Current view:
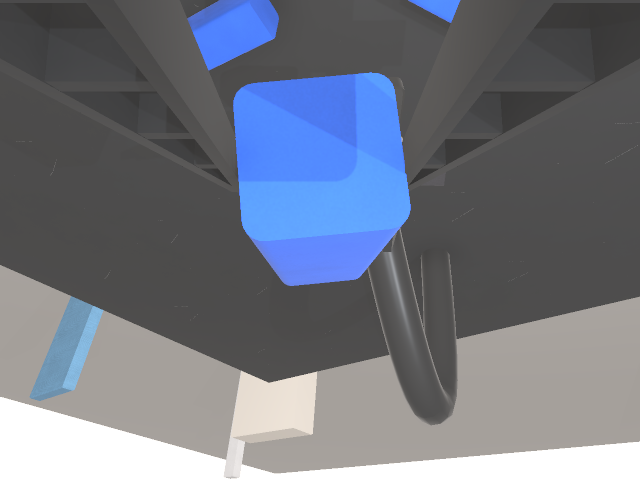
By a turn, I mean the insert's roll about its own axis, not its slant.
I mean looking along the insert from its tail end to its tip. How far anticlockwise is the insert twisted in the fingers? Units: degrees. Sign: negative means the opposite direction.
6
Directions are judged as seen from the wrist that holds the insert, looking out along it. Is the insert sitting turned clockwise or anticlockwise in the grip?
anticlockwise
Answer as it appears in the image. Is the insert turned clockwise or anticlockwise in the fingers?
anticlockwise
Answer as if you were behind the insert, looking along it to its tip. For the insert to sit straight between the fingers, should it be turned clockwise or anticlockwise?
clockwise
